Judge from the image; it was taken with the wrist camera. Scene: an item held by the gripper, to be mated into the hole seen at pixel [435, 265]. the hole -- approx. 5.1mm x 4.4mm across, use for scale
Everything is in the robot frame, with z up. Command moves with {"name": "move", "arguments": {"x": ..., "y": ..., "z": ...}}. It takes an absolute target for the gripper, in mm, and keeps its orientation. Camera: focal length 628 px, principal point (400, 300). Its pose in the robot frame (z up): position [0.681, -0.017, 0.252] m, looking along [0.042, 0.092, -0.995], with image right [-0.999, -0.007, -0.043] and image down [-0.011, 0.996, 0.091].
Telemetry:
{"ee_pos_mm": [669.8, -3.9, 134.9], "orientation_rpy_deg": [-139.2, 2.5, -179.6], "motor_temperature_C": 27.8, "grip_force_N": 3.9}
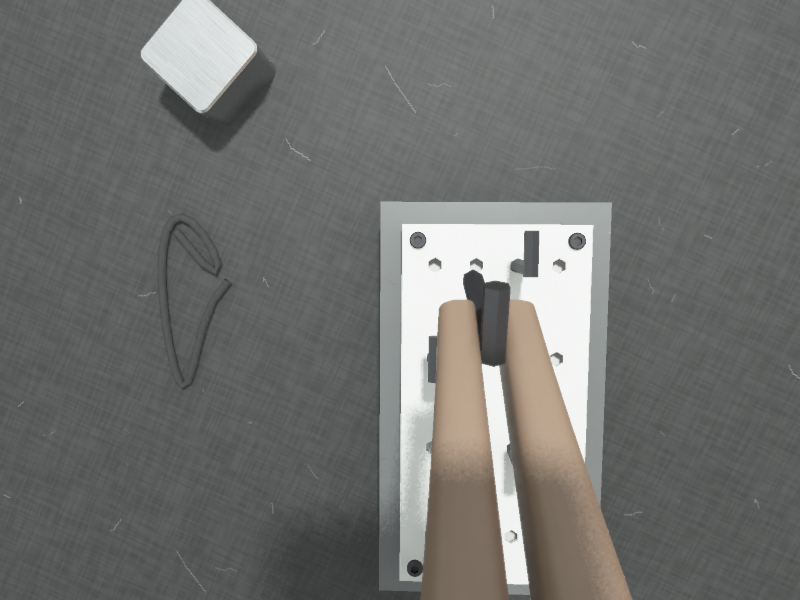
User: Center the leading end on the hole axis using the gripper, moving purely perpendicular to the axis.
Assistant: {"name": "move", "arguments": {"x": 677.0, "y": -4.0, "z": 134.9}}

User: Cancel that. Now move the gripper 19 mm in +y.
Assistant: {"name": "move", "arguments": {"x": 669.8, "y": 15.1, "z": 134.9}}

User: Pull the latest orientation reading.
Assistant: [-139.2, 2.5, -179.6]
